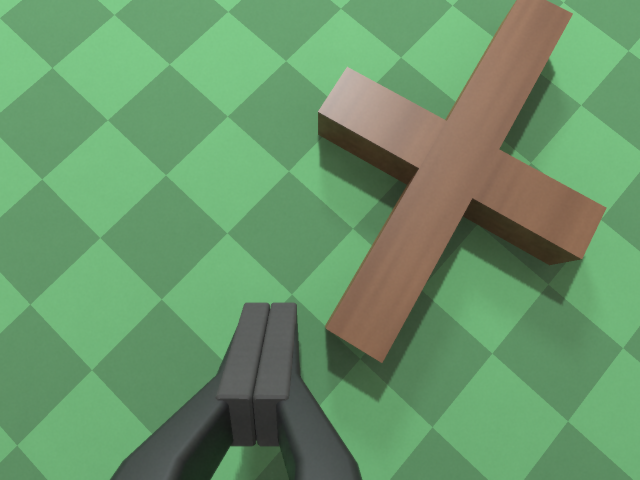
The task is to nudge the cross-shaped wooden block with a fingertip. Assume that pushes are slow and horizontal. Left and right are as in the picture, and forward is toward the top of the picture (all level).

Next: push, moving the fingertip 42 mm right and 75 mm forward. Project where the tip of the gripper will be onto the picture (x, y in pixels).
(415, 69)

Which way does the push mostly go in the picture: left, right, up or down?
up

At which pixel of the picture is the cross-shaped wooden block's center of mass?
(450, 168)

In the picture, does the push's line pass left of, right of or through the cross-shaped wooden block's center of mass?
Left of it

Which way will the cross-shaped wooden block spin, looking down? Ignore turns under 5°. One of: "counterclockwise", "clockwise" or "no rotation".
clockwise

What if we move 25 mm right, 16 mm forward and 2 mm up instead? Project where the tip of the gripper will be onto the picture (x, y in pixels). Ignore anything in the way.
(363, 263)
